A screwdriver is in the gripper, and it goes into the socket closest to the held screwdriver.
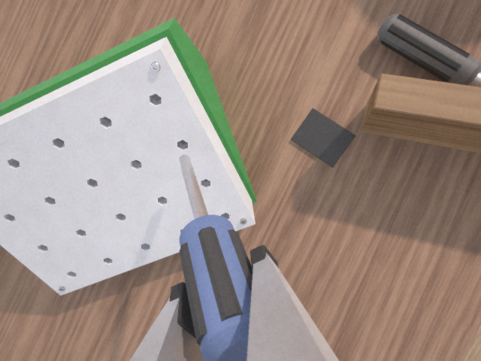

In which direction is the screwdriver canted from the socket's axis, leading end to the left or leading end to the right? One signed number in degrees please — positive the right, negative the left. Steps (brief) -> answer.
Leading end at (184, 158)
50 mm back along its center line: (204, 226)
If it were straight, that would be at (174, 229)
The difference has a component of 29.0 px to the right
At about 2.8 px/mm, that's 29.0 / 2.8 = 10.4 mm
Its rear end leans asin(10.4 / 50) = 12° that way, so its leading end points to the left
Answer: -12
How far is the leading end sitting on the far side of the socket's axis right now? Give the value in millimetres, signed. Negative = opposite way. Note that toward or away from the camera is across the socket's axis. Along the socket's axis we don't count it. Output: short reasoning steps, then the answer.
Leading end at (184, 158), socket at (182, 145)
Gap along the axis ≈ 8.8 mm
Pushed straight in, it lands at (185, 149)
Its miss has a component of 4.0 px further from the camera
Scale that way ≈ 1.77 px/mm
Offset = 4.0 / 1.77 = 2.3 mm
Answer: 2.3
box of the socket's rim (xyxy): [177, 140, 187, 150]
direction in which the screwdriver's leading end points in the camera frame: [-0.29, -0.55, 0.79]
